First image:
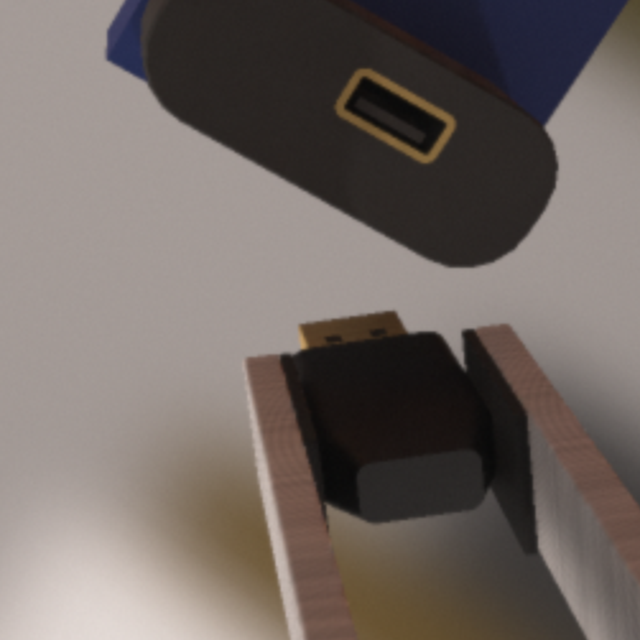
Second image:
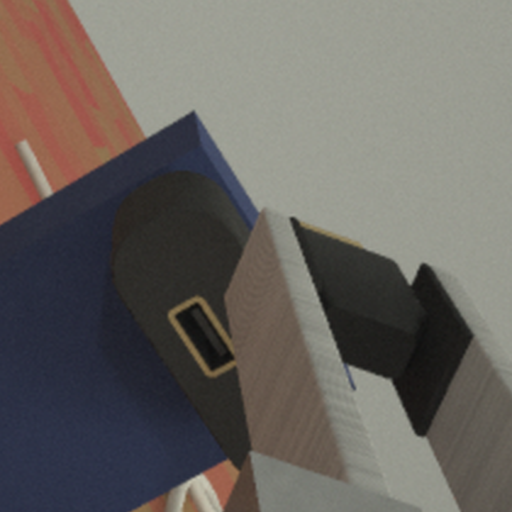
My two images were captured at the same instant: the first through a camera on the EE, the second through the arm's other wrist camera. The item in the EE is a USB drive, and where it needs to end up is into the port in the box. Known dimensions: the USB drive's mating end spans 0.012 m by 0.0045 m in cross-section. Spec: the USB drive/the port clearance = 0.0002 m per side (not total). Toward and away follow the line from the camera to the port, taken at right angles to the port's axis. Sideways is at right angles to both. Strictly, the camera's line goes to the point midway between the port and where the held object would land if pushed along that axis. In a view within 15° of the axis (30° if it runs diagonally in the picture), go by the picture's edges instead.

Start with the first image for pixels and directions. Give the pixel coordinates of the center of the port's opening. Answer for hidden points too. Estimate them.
(395,115)
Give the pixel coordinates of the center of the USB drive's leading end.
(348,333)
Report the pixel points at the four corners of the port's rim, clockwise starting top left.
(363,74), (448,123), (427,156), (342,108)
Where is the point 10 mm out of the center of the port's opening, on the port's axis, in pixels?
(412,136)
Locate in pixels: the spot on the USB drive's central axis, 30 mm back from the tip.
(406,456)
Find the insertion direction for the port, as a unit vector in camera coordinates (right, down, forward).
[0.01, -0.22, 0.97]
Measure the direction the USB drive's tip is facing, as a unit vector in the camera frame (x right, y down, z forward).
[-0.03, -0.26, 0.97]
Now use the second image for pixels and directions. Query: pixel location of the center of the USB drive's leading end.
(320,242)
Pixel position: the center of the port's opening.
(204,337)
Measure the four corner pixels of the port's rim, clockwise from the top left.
(173,315), (198,301), (236,358), (211,372)
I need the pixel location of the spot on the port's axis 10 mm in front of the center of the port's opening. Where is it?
(208,367)
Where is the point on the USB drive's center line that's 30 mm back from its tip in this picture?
(355,323)
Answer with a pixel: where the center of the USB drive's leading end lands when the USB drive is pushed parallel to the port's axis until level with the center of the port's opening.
(313,226)
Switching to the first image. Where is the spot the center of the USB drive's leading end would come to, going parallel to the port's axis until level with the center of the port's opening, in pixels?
(339,312)
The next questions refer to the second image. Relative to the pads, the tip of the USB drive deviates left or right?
Right
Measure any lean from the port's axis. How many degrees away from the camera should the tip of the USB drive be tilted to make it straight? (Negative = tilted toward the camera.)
-3°
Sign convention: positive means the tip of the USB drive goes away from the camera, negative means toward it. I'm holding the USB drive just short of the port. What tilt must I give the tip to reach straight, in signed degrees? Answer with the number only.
-3
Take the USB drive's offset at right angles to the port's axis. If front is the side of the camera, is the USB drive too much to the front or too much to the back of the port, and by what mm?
Too much to the front, 14.6 mm.
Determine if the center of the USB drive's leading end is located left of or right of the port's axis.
Right
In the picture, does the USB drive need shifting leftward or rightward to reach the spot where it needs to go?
It needs shifting leftward.
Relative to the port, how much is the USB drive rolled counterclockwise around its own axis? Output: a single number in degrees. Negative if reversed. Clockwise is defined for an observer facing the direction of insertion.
38
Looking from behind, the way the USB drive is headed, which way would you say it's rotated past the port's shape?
Counterclockwise.
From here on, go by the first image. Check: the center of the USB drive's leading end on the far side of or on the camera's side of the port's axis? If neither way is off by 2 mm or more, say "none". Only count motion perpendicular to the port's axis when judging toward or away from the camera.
Far side
